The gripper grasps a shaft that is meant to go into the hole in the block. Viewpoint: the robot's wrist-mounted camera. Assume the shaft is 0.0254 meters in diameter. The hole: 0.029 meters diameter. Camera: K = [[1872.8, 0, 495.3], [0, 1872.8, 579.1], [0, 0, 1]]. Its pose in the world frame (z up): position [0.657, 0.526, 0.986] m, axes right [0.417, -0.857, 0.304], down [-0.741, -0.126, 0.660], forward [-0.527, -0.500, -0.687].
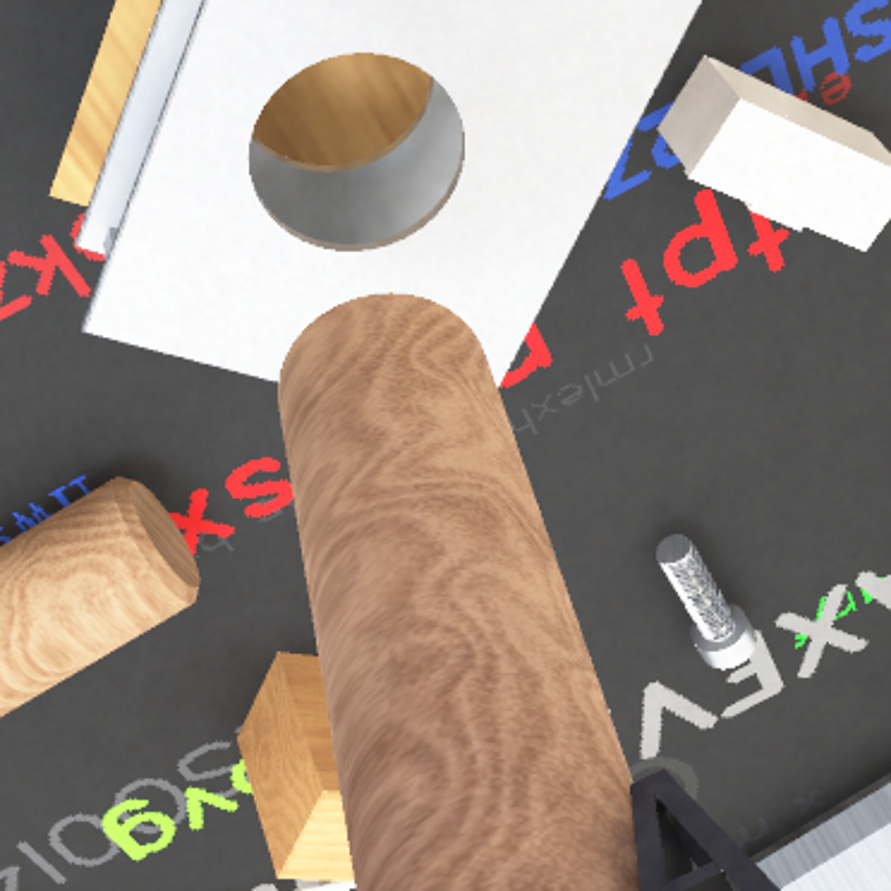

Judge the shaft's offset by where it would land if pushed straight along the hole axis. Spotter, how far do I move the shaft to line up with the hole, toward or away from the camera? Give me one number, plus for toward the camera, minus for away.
+7.8 mm
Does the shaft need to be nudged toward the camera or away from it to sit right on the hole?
Toward it
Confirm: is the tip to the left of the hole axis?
yes
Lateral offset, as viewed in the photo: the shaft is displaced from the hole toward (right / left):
Left
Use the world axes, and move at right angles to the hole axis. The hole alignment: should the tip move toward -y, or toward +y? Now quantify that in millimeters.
0.5 mm +y
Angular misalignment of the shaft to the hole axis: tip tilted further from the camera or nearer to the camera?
further
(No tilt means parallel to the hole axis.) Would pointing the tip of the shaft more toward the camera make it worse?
No
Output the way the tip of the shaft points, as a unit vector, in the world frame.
[-0.05, -0.17, -0.98]
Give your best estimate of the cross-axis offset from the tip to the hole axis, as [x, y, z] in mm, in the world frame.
[9.4, 0.5, -0.1]
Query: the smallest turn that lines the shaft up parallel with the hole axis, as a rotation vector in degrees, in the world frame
[4, -3, 0]
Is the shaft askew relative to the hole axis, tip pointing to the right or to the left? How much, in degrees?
1° right
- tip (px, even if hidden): [382, 380]
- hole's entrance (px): [358, 155]
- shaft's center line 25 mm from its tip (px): [411, 495]
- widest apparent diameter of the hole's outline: 219 px
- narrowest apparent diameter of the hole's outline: 195 px
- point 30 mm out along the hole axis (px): [396, 274]
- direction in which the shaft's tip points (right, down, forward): [-0.17, -0.59, 0.79]
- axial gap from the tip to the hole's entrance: 39.2 mm
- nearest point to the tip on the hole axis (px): [409, 314]
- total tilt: 5°
